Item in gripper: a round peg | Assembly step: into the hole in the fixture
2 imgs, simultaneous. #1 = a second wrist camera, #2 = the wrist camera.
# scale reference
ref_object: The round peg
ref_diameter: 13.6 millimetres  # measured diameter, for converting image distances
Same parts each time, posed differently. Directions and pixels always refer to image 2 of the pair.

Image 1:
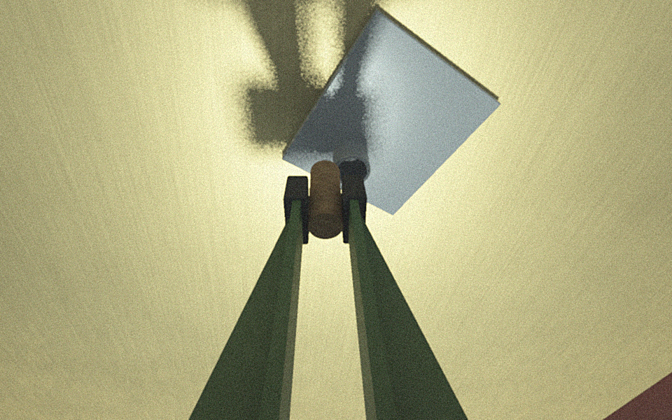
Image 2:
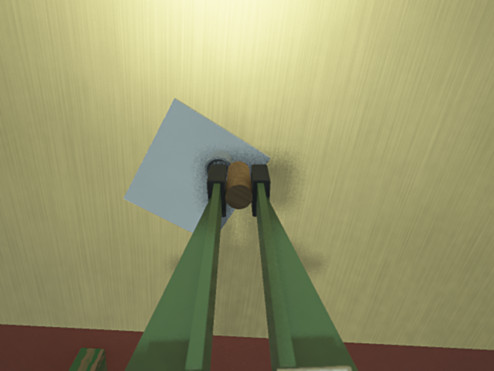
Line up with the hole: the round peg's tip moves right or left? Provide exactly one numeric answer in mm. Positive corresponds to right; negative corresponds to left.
-12.7
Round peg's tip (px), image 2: [238, 171]
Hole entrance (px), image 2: [218, 169]
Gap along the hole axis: 1.6 mm

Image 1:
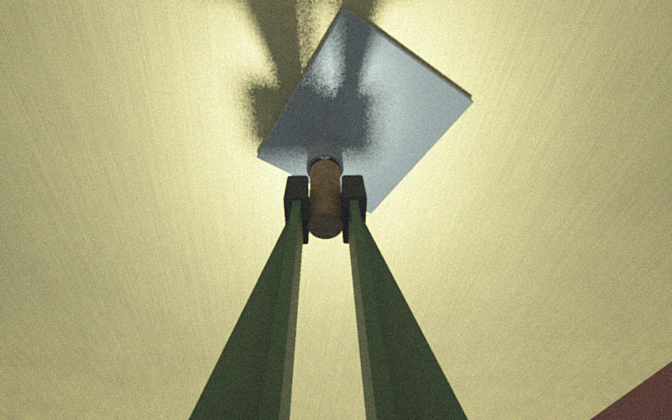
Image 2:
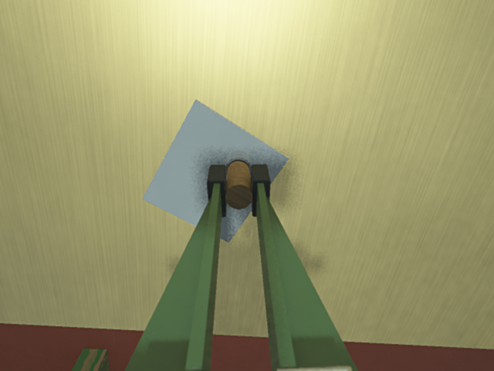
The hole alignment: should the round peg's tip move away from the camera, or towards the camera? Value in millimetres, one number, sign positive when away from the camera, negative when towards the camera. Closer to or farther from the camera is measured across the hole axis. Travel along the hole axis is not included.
+0.1
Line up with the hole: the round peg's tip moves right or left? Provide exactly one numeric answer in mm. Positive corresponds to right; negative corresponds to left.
0.0
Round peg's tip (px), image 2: [238, 171]
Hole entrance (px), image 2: [238, 170]
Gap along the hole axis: 2.3 mm

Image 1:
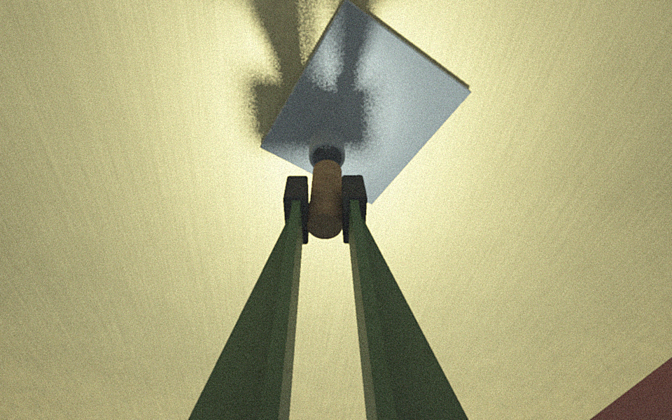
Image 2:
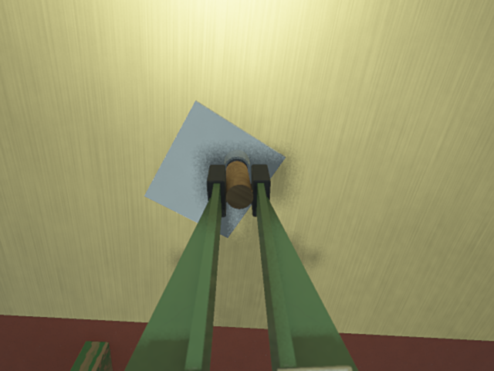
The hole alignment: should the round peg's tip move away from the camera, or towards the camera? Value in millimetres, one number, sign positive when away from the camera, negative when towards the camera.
+1.9
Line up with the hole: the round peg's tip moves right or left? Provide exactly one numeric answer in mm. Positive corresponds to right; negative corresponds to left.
0.0
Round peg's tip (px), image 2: [236, 171]
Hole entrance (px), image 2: [236, 169]
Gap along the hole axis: 9.6 mm
